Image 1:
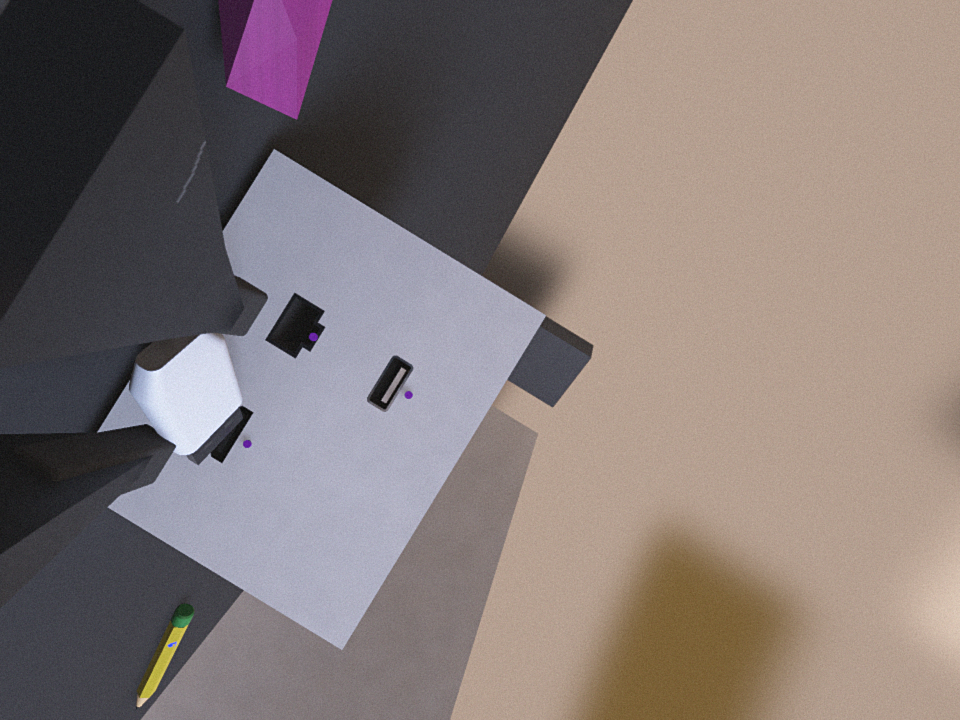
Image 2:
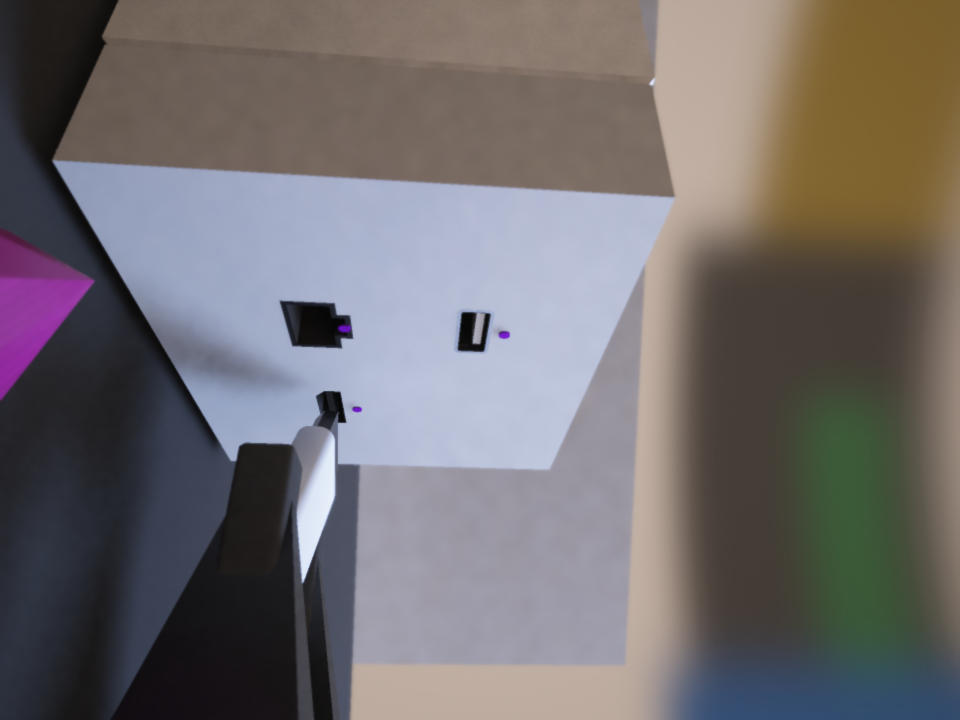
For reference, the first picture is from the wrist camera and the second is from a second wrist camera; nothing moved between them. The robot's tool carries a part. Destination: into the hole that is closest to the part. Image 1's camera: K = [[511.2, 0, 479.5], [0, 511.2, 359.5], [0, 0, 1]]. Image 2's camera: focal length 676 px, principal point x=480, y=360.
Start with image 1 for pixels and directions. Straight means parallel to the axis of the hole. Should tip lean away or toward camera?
toward
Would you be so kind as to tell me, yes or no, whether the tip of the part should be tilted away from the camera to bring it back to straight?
No
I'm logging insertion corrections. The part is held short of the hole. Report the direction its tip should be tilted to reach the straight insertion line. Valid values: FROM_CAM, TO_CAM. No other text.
TO_CAM
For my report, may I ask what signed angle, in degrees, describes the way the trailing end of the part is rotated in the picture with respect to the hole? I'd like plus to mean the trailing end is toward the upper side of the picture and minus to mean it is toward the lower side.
+26.1°
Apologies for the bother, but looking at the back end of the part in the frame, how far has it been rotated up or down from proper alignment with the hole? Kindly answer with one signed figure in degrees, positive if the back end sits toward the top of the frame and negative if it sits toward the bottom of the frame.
+26.1°
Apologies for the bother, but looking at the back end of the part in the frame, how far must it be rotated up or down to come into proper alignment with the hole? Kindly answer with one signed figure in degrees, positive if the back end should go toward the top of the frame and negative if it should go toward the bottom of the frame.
-26.1°
